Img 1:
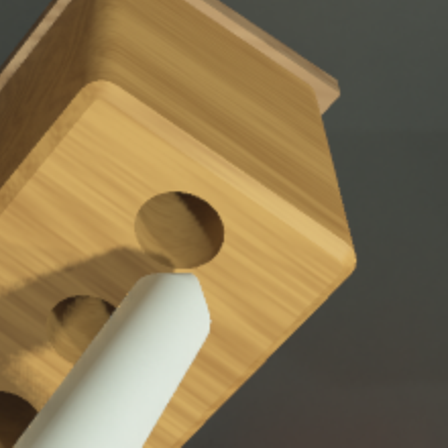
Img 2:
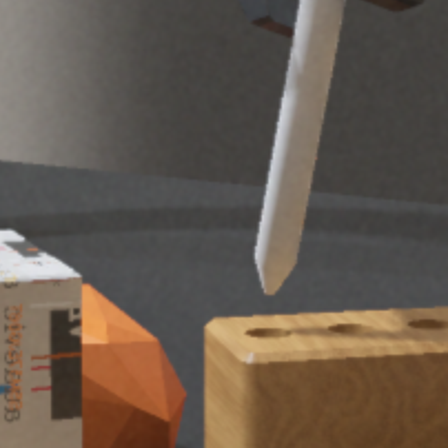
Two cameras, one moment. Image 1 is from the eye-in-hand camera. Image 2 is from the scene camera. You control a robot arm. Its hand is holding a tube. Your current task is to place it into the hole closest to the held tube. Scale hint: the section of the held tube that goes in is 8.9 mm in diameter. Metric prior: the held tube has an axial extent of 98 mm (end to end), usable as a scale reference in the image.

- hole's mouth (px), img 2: [268, 332]
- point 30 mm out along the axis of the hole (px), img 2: [269, 195]
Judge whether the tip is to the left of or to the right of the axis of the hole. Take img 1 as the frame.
right
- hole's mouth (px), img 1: [179, 230]
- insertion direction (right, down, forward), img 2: [-0.02, 0.99, 0.13]
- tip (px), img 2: [269, 292]
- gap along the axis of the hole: 9 mm
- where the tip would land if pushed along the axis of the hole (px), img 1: [188, 241]
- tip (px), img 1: [189, 281]
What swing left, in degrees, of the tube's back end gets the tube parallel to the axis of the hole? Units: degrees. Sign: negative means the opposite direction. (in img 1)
-16
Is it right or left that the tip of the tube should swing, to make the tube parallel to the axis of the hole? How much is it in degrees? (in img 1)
left, 16°
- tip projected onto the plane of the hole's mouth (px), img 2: [268, 331]
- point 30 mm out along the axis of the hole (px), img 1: [182, 391]
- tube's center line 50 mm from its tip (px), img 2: [308, 76]
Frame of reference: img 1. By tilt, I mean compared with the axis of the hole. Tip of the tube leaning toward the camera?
No
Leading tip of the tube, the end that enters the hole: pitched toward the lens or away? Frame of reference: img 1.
Away
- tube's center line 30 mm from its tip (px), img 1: [100, 414]
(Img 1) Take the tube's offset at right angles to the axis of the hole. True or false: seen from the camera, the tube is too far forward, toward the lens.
False
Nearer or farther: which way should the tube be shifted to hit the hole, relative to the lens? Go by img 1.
Nearer
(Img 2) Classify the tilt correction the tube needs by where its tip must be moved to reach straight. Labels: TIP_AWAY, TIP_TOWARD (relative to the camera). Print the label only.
TIP_TOWARD
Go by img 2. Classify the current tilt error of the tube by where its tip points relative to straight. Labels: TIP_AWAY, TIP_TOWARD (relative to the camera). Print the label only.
TIP_AWAY
